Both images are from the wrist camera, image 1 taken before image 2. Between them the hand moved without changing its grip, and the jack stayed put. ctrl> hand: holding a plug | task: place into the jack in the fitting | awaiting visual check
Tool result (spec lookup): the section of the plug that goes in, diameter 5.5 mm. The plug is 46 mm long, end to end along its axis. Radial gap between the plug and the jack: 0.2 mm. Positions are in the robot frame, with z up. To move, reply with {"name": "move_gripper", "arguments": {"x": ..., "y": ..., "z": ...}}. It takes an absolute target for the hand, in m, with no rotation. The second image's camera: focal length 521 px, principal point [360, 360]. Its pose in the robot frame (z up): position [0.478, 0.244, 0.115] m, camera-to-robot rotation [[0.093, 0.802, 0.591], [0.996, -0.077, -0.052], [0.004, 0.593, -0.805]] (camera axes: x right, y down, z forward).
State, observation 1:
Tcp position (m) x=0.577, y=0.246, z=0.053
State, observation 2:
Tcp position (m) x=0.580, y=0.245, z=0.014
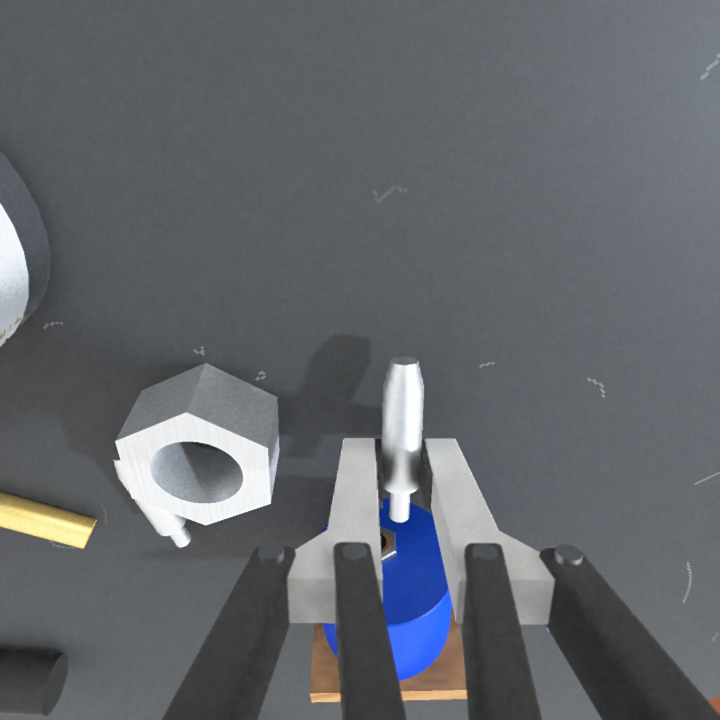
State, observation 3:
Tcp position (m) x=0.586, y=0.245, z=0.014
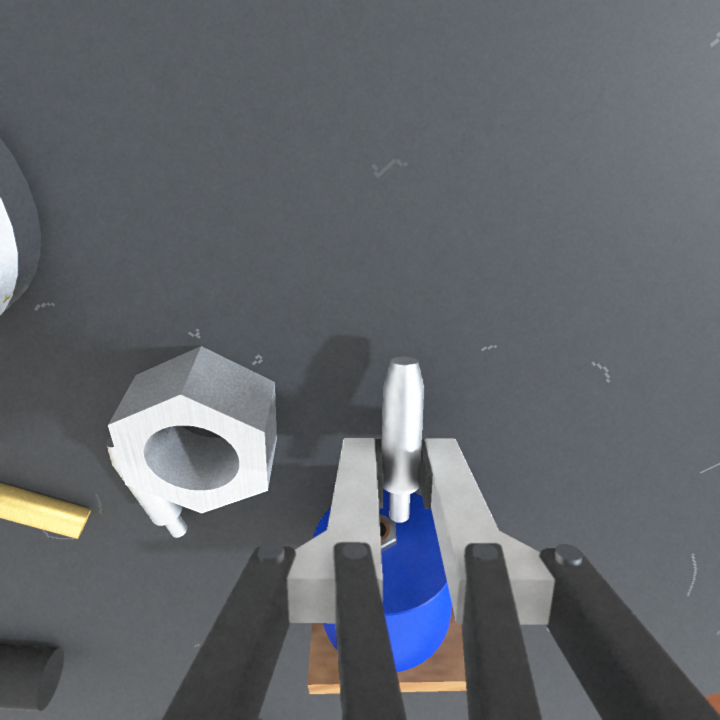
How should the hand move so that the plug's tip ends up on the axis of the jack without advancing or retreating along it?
{"name": "move_gripper", "arguments": {"x": 0.586, "y": 0.239, "z": 0.016}}
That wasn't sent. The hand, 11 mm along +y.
{"name": "move_gripper", "arguments": {"x": 0.586, "y": 0.256, "z": 0.014}}
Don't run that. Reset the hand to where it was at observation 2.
{"name": "move_gripper", "arguments": {"x": 0.580, "y": 0.245, "z": 0.014}}
